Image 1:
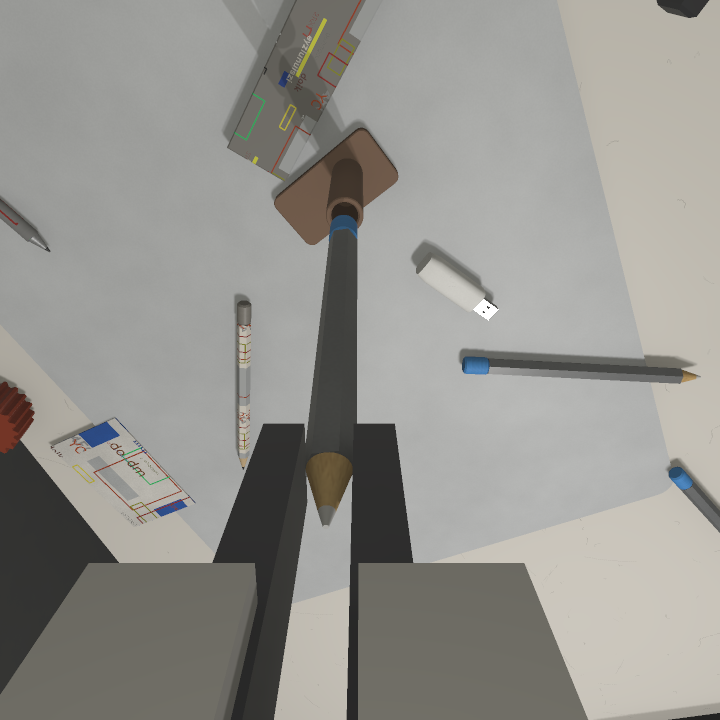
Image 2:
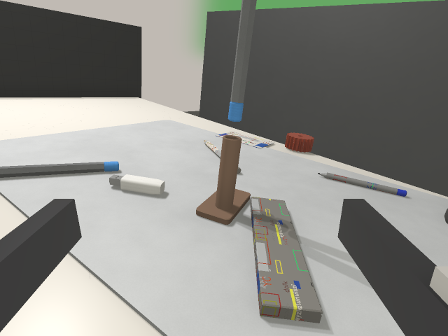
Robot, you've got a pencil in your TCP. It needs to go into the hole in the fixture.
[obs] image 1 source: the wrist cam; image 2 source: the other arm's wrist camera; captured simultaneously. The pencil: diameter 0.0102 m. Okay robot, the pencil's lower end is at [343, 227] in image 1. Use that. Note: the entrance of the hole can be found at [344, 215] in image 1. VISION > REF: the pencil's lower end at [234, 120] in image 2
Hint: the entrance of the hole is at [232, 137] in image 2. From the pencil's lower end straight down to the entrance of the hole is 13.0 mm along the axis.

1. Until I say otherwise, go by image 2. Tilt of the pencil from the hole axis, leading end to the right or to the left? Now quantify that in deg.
Right, 0.1°

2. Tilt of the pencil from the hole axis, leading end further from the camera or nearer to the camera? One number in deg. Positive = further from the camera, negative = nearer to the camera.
0.0
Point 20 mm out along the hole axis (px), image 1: [343, 234]
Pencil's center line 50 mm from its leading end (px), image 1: [340, 286]
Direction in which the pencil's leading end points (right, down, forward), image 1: [0.00, -0.55, 0.84]
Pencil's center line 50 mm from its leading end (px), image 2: [243, 48]
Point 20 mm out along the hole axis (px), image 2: [235, 111]
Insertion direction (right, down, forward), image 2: [-0.11, 0.93, 0.35]
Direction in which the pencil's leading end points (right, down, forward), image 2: [-0.11, 0.93, 0.35]
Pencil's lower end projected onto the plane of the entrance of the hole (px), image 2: [232, 137]
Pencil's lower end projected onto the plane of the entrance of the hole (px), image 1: [344, 215]
